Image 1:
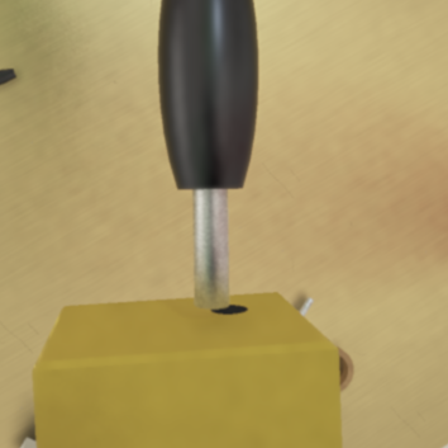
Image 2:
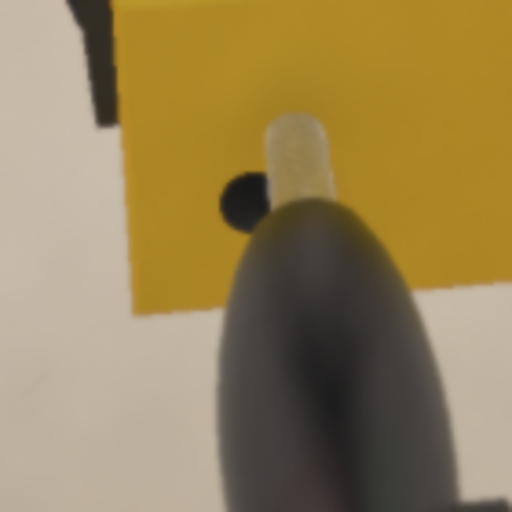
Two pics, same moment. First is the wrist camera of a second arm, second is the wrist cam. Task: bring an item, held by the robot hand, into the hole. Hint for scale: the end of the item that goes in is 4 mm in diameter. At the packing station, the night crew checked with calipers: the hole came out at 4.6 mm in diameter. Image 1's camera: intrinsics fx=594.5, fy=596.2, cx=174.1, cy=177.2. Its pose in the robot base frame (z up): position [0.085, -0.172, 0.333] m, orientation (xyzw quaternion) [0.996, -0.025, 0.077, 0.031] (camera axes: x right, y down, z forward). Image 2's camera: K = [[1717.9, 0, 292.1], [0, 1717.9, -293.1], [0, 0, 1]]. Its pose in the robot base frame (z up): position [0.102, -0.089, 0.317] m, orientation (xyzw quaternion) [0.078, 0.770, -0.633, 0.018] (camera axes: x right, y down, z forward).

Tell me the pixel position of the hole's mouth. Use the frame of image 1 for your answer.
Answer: (229, 309)
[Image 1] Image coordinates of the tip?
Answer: (211, 305)
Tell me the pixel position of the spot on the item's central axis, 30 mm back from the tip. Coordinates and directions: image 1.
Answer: (207, 40)
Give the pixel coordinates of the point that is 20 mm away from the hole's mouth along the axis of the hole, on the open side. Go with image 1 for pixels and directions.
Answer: (221, 145)
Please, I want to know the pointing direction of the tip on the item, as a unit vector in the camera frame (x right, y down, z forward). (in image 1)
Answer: [0.02, 1.00, -0.01]
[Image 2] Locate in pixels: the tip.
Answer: (294, 139)
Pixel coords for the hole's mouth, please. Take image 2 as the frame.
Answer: (253, 202)
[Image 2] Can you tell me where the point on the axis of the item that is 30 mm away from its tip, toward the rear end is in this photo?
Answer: (337, 458)
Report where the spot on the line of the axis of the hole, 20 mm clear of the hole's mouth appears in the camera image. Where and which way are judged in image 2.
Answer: (282, 383)
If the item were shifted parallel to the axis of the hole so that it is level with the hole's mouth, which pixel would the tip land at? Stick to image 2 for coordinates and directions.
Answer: (291, 124)
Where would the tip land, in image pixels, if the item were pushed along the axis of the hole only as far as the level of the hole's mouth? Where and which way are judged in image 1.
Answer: (212, 323)
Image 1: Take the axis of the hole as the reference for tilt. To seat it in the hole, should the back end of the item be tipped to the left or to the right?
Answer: left
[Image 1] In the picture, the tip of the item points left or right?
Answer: left
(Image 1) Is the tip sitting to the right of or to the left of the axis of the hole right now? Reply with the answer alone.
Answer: left
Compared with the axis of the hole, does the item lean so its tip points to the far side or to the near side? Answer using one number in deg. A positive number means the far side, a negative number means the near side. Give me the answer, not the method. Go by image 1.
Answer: -3
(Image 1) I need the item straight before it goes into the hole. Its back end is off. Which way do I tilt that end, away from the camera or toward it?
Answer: Toward the camera.
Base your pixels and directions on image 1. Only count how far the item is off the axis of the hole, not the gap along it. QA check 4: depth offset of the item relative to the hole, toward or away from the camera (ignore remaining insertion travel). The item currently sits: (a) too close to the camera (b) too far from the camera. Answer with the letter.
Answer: a
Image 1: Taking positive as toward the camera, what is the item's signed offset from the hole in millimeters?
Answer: +5.7 mm
